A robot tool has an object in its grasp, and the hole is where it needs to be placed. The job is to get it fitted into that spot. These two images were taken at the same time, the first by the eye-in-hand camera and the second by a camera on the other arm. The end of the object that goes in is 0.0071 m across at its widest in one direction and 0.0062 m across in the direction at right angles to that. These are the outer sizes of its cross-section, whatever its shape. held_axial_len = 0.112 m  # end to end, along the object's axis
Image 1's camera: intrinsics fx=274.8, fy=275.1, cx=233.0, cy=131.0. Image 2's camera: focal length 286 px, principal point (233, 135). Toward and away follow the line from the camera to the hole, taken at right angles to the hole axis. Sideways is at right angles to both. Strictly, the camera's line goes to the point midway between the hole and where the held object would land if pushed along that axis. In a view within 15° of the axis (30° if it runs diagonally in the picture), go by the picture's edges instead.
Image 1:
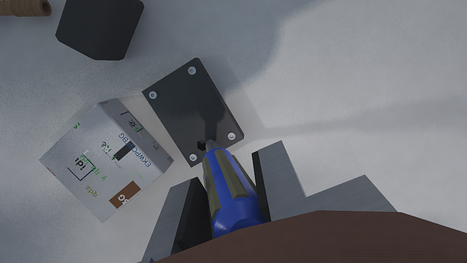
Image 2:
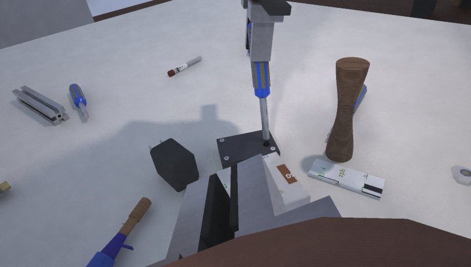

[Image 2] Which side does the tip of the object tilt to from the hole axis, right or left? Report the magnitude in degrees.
right, 2°
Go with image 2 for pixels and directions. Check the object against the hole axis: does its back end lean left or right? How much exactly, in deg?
left, 2°
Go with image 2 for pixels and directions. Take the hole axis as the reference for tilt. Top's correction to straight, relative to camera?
14° toward the camera.
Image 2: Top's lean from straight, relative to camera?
14° away from the camera.
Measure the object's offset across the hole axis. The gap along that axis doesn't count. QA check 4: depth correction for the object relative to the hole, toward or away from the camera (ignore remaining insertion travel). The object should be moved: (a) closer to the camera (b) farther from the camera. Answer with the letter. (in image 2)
a
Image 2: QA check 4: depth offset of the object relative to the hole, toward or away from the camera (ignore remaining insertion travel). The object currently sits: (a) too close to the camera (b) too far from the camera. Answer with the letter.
b
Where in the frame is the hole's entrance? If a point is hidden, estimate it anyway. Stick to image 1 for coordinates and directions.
(202, 145)
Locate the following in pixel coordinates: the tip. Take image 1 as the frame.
(210, 144)
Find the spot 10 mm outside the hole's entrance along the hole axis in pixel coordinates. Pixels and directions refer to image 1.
(199, 150)
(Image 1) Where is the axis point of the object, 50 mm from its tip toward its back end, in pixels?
(219, 165)
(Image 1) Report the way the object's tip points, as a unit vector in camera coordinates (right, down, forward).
[-0.16, -0.14, 0.98]
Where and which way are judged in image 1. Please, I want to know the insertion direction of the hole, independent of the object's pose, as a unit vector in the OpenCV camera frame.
[0.07, -0.25, 0.97]
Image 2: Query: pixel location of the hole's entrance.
(266, 144)
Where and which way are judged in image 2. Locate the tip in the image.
(266, 138)
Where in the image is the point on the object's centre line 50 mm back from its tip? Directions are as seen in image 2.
(262, 90)
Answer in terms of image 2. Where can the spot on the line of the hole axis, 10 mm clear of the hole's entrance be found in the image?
(266, 136)
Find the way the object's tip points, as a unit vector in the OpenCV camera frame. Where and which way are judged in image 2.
[0.13, 0.91, 0.39]
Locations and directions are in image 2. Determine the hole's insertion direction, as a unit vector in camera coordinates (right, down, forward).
[0.11, 0.79, 0.60]
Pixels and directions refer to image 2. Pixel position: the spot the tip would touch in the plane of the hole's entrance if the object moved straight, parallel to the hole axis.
(266, 140)
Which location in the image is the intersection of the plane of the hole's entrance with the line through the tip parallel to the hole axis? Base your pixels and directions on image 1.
(211, 143)
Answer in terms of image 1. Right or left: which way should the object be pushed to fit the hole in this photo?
It should be pushed to the left.
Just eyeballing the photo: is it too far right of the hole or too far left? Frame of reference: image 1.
It's too far right.
